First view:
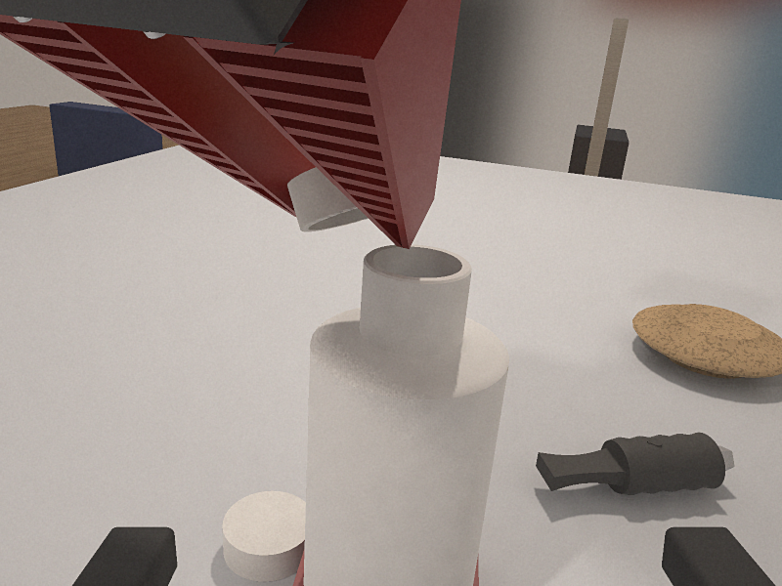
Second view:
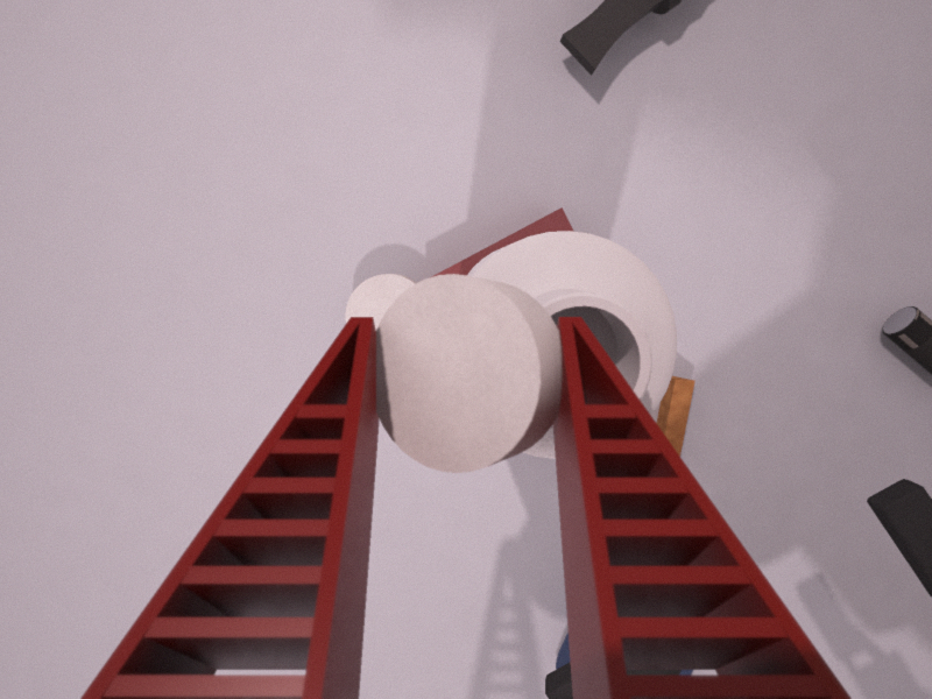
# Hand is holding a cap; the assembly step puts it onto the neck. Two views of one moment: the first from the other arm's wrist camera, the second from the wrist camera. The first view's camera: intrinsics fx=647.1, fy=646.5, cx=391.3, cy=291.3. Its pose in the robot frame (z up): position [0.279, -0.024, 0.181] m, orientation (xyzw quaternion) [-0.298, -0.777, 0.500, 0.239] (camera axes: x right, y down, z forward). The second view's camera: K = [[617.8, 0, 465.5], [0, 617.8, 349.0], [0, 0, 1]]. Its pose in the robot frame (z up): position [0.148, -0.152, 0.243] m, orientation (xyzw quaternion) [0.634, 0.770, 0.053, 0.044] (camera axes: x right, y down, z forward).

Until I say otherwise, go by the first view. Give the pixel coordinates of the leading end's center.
(359, 214)
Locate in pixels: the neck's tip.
(417, 261)
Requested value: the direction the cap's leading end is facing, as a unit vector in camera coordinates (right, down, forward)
[0.28, 0.96, 0.01]
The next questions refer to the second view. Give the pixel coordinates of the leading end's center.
(482, 370)
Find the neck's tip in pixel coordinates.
(581, 364)
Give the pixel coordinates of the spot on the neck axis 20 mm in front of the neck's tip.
(604, 385)
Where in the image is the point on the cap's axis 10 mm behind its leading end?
(454, 372)
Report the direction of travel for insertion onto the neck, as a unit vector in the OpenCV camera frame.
[0.00, -0.14, 0.99]
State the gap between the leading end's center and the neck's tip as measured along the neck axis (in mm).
8.0
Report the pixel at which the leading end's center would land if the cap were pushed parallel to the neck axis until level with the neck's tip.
(481, 363)
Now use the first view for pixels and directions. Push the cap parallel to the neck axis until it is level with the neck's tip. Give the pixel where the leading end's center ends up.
(357, 243)
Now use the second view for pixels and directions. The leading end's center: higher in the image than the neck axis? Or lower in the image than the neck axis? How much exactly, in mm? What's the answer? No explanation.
0.3 mm higher
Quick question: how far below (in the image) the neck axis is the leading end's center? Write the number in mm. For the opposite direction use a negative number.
-0.3
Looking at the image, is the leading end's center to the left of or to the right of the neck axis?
Left
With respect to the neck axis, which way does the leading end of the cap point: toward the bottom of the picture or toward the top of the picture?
Down
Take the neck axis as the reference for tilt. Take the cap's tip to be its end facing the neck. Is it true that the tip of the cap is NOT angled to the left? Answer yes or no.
yes
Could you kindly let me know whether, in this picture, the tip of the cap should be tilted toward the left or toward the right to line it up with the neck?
The tip should be tilted toward the left.
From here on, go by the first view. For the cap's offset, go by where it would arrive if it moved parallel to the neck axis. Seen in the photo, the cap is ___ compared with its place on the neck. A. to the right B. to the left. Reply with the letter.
B
